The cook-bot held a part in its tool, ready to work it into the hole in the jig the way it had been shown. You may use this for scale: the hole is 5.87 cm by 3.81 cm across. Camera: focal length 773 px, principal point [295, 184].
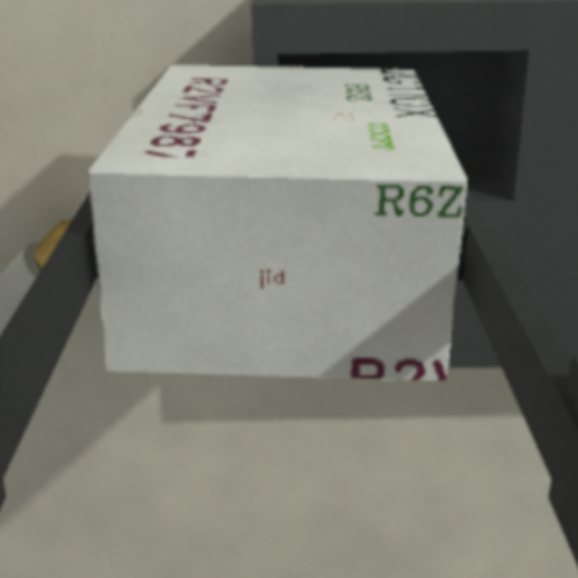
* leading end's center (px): [291, 140]
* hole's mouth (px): [400, 130]
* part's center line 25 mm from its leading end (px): [287, 177]
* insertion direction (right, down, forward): [-0.01, -0.37, 0.93]
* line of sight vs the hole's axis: 19.4 degrees
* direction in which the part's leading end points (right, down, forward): [0.03, -0.37, 0.93]
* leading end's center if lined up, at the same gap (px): [401, 131]
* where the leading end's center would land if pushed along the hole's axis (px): [291, 138]

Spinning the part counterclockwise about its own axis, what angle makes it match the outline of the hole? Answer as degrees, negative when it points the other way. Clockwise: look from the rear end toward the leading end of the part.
1.5

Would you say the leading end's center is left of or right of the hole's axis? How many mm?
26.1 mm left

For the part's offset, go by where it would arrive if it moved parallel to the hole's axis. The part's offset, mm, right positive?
-26.1 mm

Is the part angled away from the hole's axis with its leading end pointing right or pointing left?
right

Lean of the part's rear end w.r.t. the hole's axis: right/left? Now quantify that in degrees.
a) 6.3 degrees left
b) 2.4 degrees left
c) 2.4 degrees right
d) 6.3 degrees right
b
